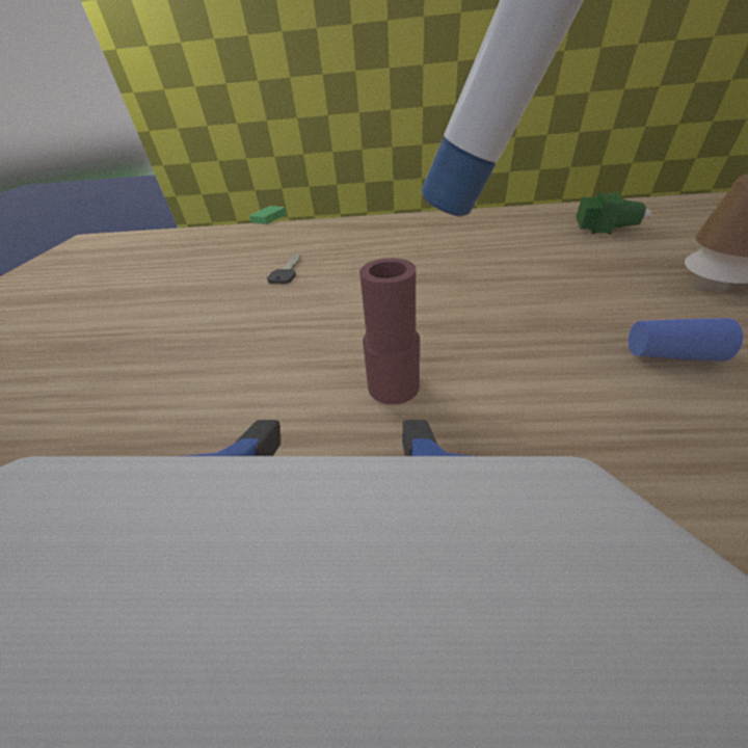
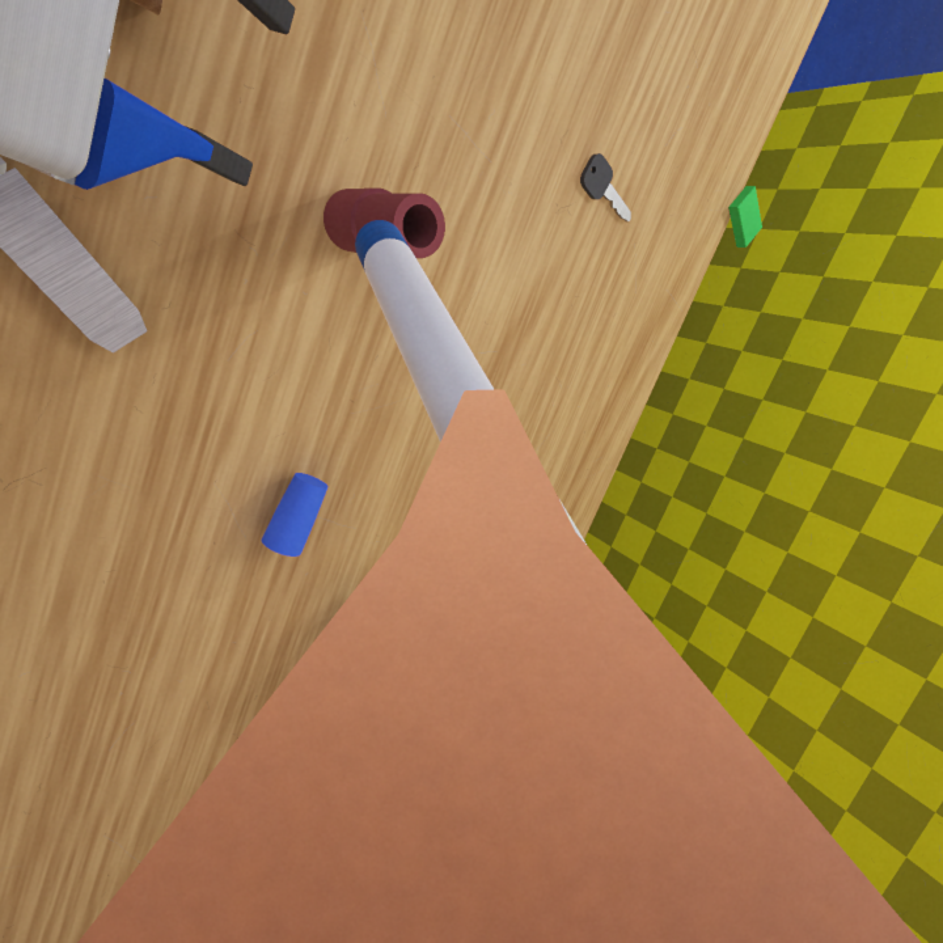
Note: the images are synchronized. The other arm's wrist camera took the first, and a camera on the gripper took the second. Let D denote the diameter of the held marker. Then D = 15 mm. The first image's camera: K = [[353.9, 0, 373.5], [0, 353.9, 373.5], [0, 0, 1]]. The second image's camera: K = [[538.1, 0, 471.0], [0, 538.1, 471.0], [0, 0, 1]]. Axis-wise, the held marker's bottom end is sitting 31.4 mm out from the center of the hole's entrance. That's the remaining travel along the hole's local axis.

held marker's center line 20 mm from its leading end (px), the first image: (482, 123)
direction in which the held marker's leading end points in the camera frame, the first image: [-0.33, 0.66, 0.68]
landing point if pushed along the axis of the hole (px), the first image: (439, 303)
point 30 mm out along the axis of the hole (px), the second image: (464, 230)
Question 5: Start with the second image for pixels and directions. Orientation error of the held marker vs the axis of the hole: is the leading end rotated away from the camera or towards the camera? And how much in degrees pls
away, 12 degrees
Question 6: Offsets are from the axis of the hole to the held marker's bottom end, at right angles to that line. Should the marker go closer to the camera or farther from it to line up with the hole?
Farther
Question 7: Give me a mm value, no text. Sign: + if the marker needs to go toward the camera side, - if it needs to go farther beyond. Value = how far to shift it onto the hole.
-33.0
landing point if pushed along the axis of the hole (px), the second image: (338, 237)
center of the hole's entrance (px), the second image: (420, 226)
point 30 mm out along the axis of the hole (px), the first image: (383, 187)
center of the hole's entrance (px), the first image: (387, 269)
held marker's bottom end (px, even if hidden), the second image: (378, 243)
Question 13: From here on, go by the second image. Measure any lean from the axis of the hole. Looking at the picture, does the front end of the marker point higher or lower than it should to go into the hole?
higher
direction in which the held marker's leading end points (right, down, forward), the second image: [-0.33, -0.69, 0.64]
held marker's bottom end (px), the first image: (444, 204)
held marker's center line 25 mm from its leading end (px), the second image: (398, 280)
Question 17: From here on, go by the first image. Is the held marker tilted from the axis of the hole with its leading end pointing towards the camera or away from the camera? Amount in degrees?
away, 3 degrees
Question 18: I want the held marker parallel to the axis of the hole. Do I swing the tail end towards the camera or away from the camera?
away
